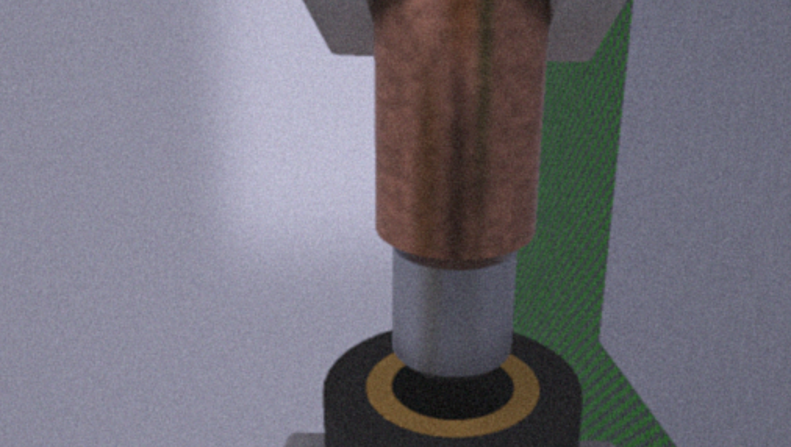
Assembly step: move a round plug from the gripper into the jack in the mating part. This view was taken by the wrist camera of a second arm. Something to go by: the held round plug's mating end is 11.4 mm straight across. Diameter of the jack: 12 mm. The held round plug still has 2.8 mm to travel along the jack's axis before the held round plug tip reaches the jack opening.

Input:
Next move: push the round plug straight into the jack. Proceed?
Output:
Yes. It's lined up and straight, so guide it straight in.
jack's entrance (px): [452, 385]
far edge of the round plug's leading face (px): [452, 339]
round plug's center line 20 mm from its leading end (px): [457, 163]
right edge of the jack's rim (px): [514, 386]
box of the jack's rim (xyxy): [391, 353, 514, 420]
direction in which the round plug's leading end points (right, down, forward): [-0.02, 0.92, 0.39]
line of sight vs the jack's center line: 57°
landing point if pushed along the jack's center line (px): [450, 385]
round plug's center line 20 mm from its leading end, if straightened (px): [456, 163]
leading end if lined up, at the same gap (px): [453, 360]
